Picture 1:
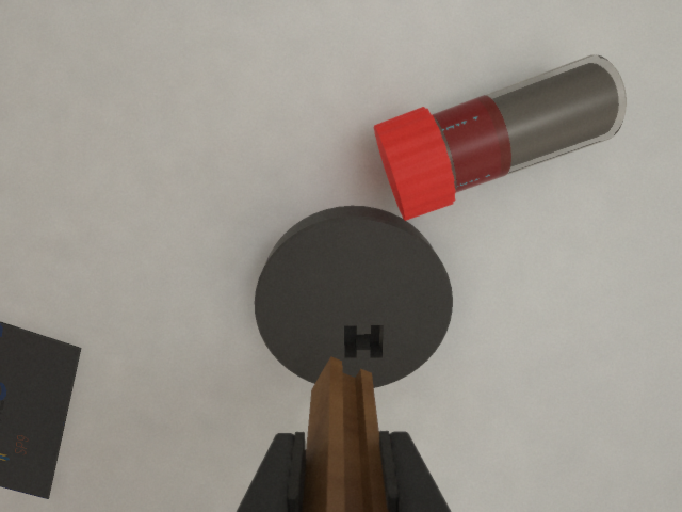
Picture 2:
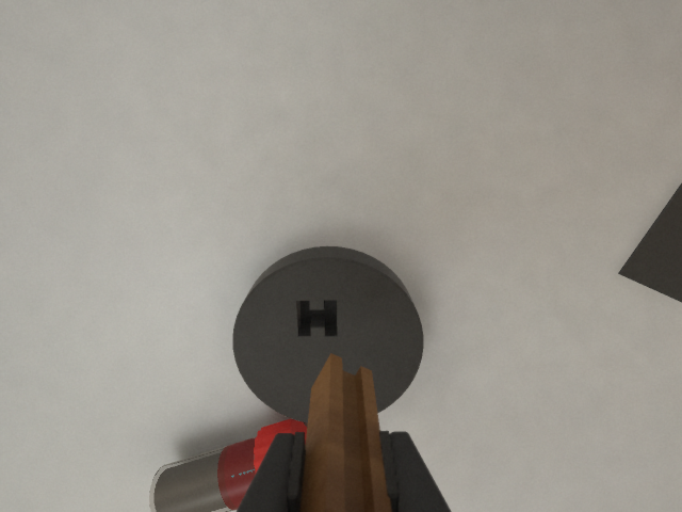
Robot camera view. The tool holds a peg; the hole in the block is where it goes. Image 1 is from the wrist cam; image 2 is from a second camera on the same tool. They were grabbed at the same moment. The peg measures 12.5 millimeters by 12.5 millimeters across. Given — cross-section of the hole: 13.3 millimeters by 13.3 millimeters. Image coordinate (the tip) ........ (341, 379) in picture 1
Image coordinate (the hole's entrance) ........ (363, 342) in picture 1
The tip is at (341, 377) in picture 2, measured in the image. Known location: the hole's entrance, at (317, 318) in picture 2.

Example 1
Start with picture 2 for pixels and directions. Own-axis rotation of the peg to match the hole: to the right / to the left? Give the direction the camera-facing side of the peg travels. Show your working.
Across its tip, its midline runs from (323, 370) to (358, 385)
Matched to the hole, that would run from (321, 378) to (361, 377)
So it's rolled about 27° to the right
Final answer: left

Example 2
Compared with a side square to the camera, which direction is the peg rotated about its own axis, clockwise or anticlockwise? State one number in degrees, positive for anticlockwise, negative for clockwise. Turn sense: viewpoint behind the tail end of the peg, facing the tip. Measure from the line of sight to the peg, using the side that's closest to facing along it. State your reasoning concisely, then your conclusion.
Across its tip, its midline runs from (323, 370) to (358, 385)
Square to the camera, that would run from (321, 378) to (361, 377)
So it's rolled about 27° clockwise
Final answer: -27

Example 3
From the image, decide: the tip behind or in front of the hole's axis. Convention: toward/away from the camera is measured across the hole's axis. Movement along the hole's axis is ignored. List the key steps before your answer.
Picture 2: tip at (341, 377), hole at (317, 318)
Picture 1: tip at (341, 379), hole at (363, 342)
Let g be the gap along the axis, d the offset away from picture 2's camera, and s the offset to the right in picture 2
s ≈ 8.2 mm
In picture 2 it looks 15.5 mm out along the axis: 0.46 g + 0.89 d - 0.06 s = 15.5
In picture 1 it looks 9.5 mm out along the axis: 0.57 g - 0.81 d - 0.13 s = 9.5
Solving: g = 25.4 mm, d = 4.8 mm
Final answer: behind

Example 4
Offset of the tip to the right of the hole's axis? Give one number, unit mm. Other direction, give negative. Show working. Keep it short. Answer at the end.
Tip at (341, 377), hole at (317, 318)
Gap along the axis ≈ 25.5 mm
Pushed straight in, it lands at (340, 332)
Its miss has a component of 24.1 px to the right
Scale that way ≈ 2.94 px/mm
Offset = 24.1 / 2.94 = 8.2 mm
Final answer: 8.2

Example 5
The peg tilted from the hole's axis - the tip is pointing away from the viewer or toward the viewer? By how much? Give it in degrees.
0 degrees

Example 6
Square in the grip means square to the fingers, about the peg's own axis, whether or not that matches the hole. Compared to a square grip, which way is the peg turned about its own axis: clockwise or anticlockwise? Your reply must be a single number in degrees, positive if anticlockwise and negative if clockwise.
-27

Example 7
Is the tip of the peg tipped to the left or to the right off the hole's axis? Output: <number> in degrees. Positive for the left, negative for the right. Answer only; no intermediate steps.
0
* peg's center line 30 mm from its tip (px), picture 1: (342, 476)
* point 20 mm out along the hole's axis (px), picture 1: (367, 381)
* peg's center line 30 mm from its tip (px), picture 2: (342, 467)
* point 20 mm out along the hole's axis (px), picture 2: (313, 350)
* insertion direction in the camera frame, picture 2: [0.00, -0.31, 0.95]
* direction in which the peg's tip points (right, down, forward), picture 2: [0.00, -0.31, 0.95]
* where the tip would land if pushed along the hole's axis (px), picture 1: (340, 329)

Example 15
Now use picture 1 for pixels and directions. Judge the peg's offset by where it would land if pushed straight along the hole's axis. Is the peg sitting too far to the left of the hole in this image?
Yes

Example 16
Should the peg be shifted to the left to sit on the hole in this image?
No

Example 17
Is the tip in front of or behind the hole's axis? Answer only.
in front
